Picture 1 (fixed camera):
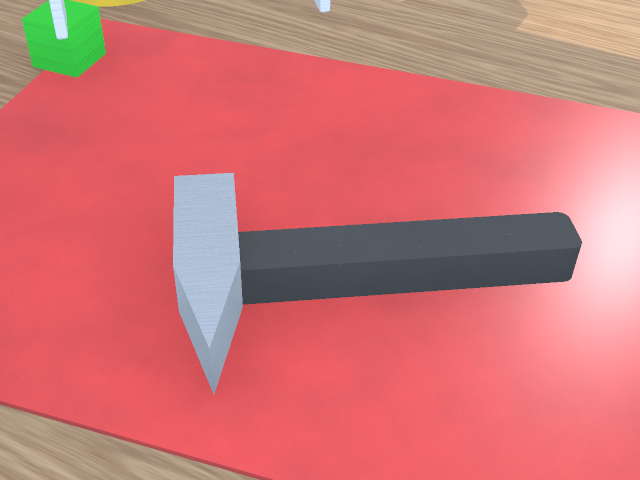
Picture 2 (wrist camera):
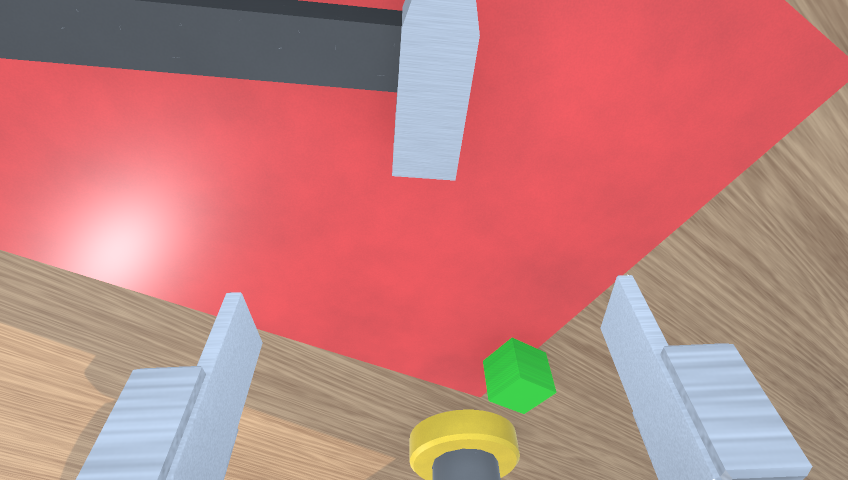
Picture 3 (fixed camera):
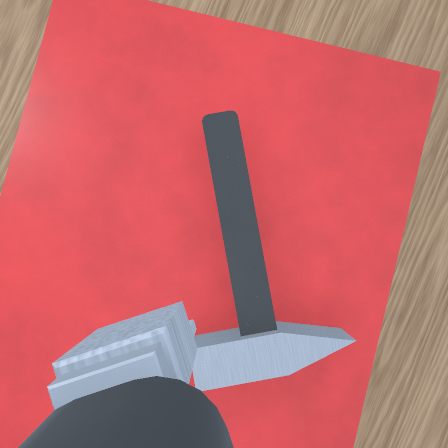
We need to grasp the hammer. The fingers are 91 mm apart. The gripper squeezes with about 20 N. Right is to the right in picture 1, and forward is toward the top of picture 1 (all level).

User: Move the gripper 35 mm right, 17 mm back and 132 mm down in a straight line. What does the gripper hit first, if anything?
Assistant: The hammer
